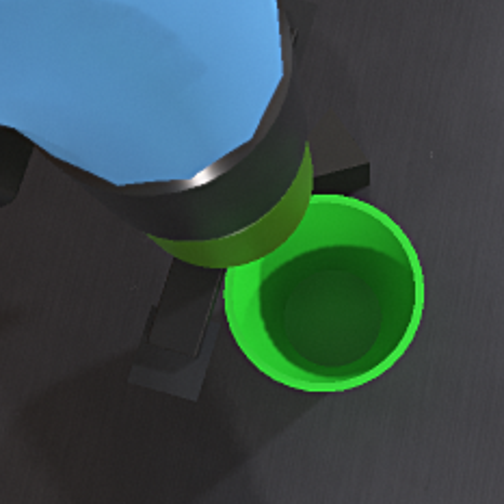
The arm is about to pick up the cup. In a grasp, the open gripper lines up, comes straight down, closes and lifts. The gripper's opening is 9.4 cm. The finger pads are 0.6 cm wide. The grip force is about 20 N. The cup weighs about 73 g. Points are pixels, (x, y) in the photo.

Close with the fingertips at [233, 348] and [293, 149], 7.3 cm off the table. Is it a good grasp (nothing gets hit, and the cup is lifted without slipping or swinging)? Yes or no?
No
